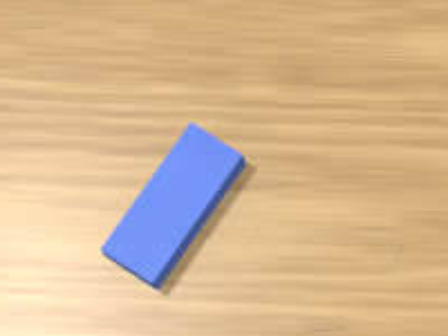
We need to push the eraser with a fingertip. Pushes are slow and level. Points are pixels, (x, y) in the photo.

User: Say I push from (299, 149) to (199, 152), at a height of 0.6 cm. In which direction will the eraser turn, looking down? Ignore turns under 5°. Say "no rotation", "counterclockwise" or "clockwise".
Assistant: counterclockwise
